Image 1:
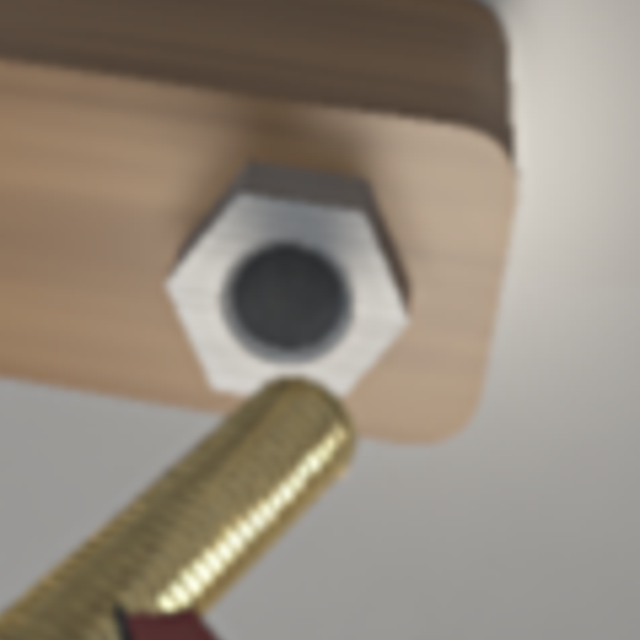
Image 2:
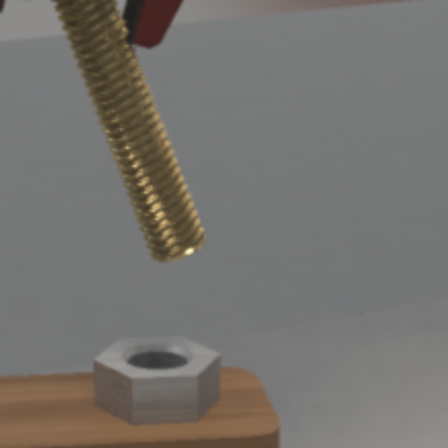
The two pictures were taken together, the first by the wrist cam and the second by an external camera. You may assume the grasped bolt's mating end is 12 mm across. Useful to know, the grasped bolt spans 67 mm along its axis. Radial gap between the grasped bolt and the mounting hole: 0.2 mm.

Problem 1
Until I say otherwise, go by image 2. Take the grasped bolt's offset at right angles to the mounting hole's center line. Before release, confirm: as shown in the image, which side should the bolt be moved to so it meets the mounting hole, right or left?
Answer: Left

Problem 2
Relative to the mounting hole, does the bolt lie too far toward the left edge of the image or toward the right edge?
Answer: It lies too far toward the right edge.

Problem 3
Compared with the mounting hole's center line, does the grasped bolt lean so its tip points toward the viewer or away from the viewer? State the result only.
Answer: Away

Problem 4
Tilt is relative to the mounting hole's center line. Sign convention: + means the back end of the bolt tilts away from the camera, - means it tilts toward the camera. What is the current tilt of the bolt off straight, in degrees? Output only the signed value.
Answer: -5.2

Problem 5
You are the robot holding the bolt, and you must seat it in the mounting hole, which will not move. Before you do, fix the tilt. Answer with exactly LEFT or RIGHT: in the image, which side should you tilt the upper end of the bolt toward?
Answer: RIGHT

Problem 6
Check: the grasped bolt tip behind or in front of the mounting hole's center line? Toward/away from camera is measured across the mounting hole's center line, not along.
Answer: In front

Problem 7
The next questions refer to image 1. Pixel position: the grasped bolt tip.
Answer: (304, 427)

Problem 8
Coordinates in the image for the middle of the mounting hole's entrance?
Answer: (287, 303)

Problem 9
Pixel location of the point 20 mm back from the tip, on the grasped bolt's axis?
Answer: (207, 520)

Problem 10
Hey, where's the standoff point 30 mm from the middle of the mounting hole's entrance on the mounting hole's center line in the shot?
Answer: (258, 435)

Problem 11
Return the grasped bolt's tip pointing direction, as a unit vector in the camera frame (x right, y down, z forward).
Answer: [0.59, -0.30, 0.75]

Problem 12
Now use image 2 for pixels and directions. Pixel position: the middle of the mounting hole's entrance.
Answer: (157, 356)

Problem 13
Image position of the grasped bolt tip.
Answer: (179, 248)

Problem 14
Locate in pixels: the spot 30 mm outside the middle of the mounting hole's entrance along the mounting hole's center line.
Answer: (157, 216)

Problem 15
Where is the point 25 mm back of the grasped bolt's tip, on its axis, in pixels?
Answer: (136, 136)

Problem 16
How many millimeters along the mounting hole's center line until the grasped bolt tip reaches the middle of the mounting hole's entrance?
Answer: 24 mm

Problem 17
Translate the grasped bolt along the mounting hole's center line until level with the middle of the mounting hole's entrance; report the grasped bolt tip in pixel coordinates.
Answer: (178, 358)

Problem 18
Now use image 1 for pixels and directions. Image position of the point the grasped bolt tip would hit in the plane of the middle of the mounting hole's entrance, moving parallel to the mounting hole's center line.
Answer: (322, 325)

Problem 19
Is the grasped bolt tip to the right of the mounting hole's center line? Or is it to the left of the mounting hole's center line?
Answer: Right

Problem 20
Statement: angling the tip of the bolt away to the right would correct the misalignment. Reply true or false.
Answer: false

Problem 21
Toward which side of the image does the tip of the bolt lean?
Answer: Right
